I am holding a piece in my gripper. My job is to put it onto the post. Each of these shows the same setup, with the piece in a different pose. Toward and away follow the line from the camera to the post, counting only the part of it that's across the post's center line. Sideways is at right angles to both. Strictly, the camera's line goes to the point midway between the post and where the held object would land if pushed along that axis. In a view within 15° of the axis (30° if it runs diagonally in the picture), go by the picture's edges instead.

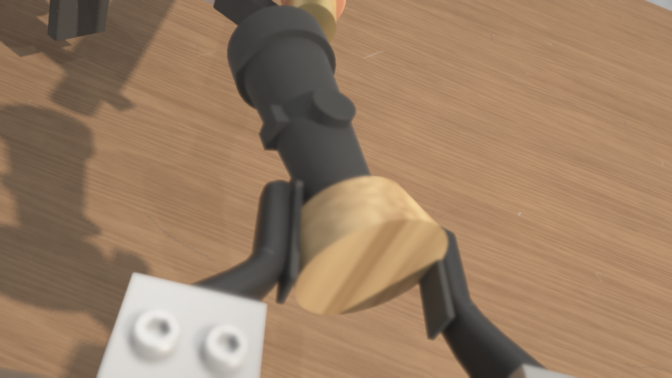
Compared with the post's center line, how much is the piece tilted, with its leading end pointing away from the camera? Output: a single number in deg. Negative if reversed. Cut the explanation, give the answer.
-7.6
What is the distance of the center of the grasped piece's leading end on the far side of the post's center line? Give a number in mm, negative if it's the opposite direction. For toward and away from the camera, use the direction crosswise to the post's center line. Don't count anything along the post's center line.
+2.5
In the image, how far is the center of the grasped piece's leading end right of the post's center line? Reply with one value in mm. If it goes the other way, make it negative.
-8.3

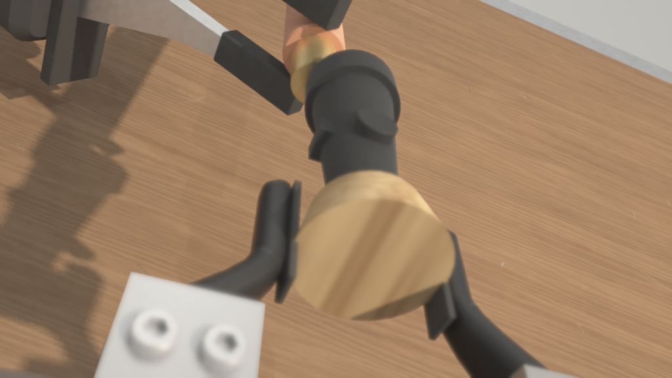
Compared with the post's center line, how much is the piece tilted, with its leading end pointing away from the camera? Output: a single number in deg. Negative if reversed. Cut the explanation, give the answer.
+0.7
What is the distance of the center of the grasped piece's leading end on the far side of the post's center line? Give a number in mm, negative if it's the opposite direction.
+3.0
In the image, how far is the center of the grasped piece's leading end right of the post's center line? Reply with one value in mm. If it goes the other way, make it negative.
+9.3

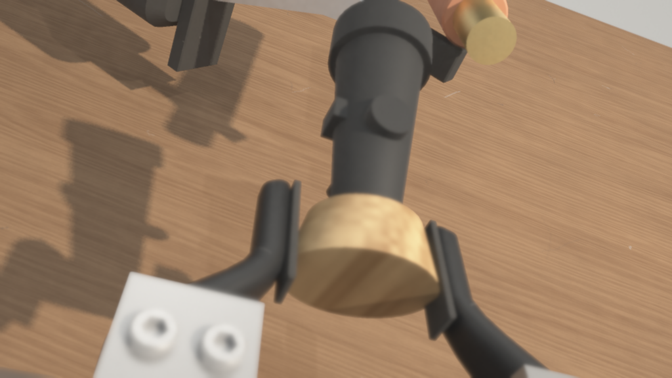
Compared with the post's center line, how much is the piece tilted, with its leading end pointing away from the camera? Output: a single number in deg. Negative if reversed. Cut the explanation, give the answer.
-14.6
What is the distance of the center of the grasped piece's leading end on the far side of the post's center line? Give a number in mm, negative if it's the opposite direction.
-16.1
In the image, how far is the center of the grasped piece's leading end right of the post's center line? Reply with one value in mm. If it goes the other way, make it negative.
-23.6

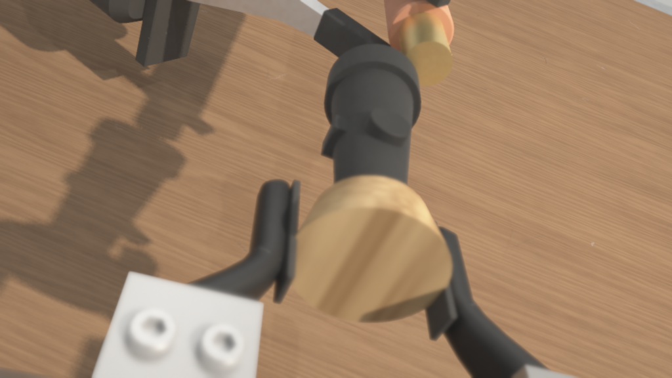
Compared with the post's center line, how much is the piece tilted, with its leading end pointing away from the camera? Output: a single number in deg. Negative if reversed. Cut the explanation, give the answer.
+1.5
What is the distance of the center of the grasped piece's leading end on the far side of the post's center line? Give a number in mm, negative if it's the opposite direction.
+3.5
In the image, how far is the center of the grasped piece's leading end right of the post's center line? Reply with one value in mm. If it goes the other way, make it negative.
-15.0

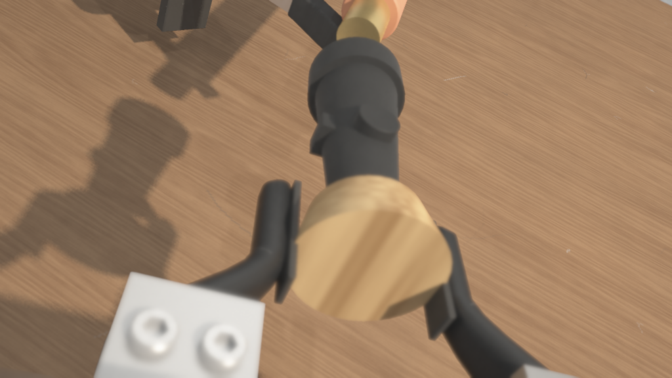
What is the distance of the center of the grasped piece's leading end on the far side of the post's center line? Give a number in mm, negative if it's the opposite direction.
+1.4
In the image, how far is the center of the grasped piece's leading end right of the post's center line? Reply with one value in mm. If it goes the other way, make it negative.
+3.9

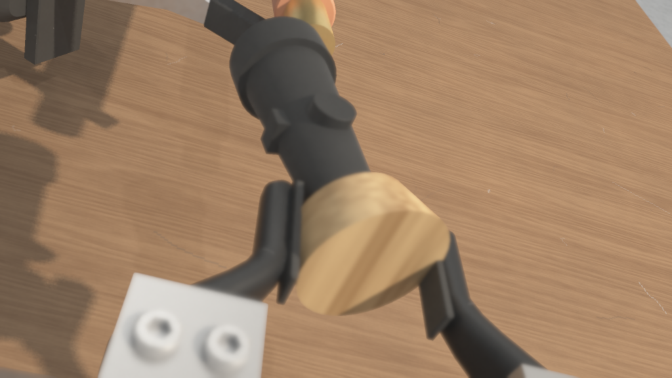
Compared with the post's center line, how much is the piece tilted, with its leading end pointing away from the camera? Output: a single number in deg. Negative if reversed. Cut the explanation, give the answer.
-5.2
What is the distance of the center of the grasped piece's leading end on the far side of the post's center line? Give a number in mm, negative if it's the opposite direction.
-5.6
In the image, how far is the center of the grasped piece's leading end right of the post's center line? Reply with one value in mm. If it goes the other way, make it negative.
-9.8
